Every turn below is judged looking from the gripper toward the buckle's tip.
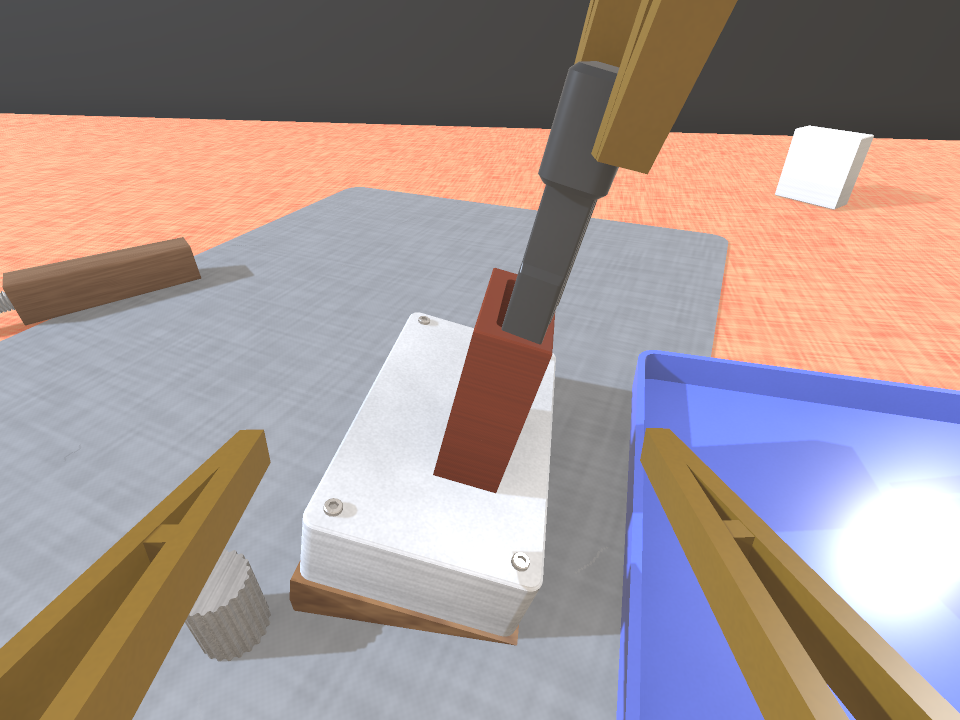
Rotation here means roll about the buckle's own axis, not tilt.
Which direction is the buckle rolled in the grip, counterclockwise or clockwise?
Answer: clockwise
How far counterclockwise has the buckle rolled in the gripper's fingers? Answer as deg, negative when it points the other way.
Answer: -18
